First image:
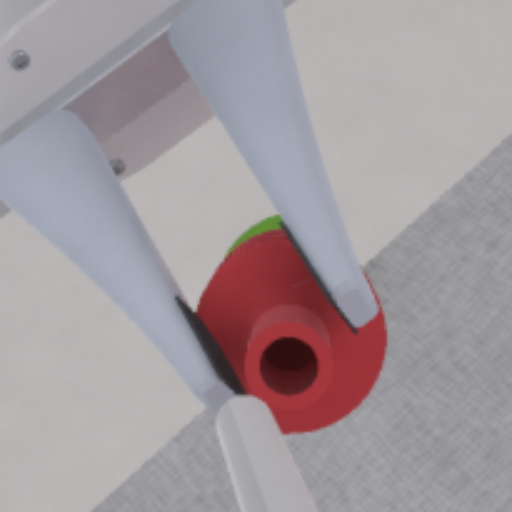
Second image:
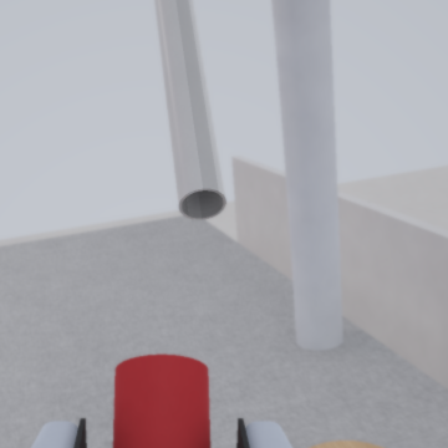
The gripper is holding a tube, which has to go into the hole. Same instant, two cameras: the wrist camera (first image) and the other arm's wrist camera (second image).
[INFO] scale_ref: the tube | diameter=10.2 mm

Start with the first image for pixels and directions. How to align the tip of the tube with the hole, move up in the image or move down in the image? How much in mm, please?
4.1 mm up
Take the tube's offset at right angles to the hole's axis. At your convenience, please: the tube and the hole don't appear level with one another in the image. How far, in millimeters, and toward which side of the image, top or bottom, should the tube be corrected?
Toward the top, 4.1 mm
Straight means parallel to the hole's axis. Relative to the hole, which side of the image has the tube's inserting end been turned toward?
Left
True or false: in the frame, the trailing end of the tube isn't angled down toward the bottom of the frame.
False
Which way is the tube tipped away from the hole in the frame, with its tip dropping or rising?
rising
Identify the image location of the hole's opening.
(288, 366)
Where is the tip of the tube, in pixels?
(244, 423)
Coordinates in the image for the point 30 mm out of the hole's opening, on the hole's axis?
(288, 392)
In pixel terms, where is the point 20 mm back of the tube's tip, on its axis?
(255, 452)
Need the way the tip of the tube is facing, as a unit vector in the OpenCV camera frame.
[-0.18, -0.30, 0.94]
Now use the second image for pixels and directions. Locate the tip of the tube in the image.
(202, 204)
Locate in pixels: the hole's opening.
(161, 371)
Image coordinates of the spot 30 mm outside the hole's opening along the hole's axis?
(161, 237)
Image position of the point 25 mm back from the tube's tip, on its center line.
(190, 120)
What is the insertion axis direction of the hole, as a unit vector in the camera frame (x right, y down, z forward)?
[0.00, 0.92, -0.39]
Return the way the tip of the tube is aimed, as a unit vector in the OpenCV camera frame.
[0.08, 0.87, -0.49]
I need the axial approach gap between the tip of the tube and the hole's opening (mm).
37.5
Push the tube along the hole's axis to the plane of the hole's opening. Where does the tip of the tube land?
(207, 369)
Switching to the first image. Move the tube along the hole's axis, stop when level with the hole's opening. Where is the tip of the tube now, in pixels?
(251, 386)
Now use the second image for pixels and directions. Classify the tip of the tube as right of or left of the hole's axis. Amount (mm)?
8.7 mm right
